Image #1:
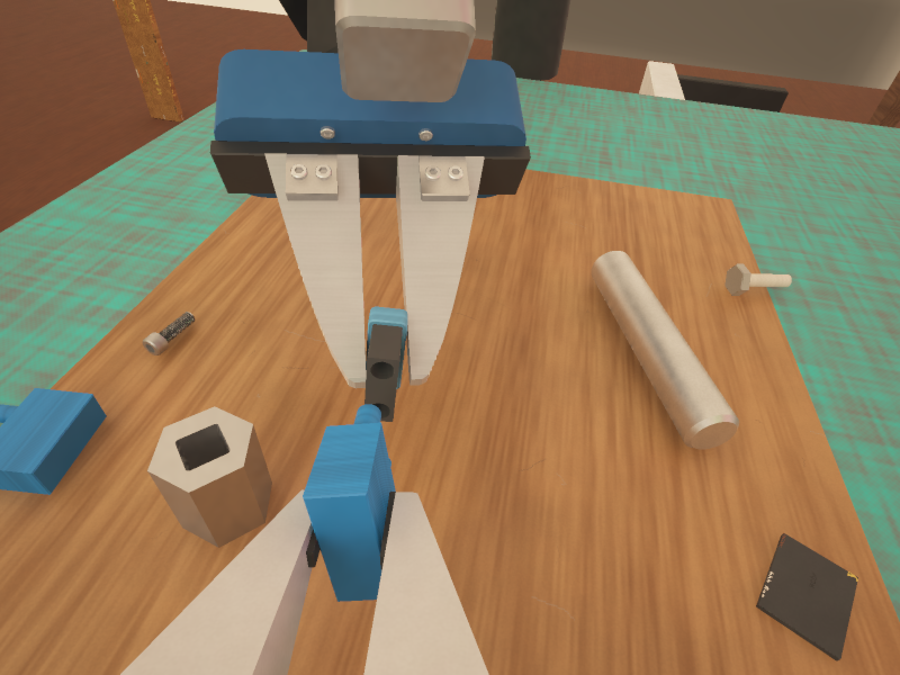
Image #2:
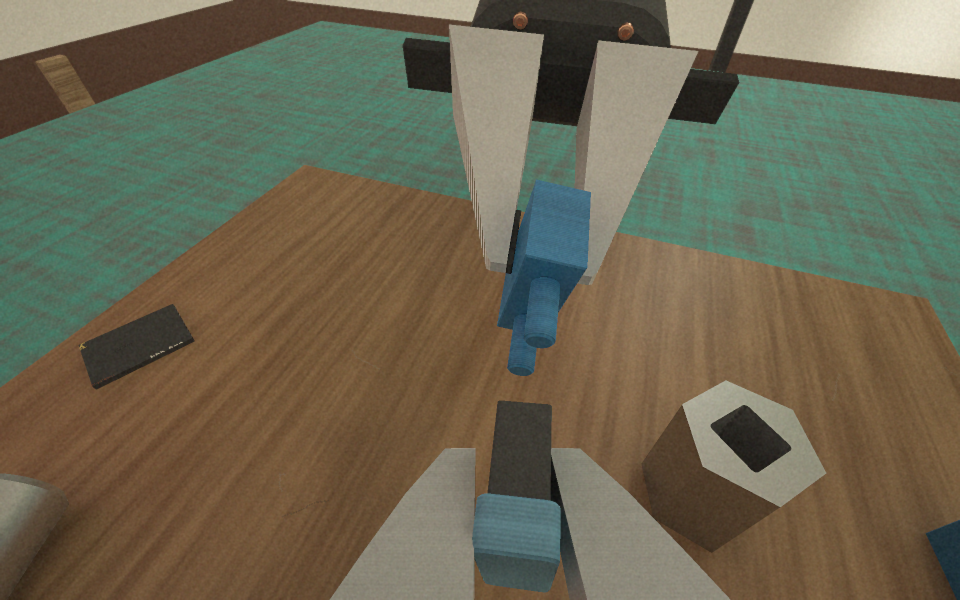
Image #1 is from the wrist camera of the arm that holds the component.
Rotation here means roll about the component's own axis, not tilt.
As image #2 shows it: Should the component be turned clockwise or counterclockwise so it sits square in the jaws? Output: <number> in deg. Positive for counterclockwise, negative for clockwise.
7
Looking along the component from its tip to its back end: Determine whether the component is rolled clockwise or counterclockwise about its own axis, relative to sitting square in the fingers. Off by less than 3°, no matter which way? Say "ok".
clockwise
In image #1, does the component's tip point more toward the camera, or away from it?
away
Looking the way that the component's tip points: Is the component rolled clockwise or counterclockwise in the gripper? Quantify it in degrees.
7° counterclockwise
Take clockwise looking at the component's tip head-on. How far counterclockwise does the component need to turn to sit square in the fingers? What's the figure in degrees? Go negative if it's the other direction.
7
